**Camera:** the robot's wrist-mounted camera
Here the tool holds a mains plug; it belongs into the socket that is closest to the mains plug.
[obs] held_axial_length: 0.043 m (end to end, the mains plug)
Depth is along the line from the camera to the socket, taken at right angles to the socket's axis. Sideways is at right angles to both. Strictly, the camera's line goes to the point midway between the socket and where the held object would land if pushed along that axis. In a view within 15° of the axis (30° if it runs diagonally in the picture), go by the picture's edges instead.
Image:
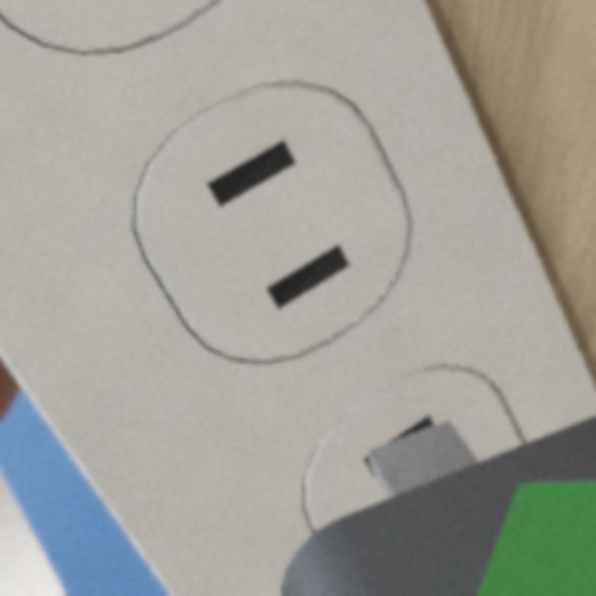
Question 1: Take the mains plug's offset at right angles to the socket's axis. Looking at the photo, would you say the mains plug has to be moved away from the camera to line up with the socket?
No
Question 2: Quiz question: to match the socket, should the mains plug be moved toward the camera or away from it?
Toward it
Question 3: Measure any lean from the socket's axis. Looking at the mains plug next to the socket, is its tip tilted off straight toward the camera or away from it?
Its tip is tilted off away from the camera.
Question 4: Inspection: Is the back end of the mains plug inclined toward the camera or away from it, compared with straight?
The back end is inclined 6° toward the camera.
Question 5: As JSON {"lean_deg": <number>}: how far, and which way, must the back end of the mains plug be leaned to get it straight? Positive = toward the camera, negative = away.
{"lean_deg": -6}
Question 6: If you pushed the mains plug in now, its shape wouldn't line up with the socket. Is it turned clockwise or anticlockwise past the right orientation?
It's turned clockwise past it.
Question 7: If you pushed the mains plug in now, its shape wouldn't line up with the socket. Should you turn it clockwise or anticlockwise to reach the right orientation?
Turn it anticlockwise.
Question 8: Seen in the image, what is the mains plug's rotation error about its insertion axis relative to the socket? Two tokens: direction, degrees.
clockwise 16
